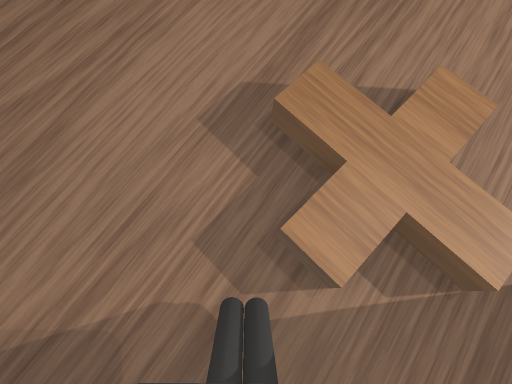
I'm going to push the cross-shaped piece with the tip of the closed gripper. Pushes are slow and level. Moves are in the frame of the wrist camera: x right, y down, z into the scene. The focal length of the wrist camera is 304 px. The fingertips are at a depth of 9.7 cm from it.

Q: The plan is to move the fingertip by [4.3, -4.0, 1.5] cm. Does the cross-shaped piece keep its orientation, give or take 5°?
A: Yes
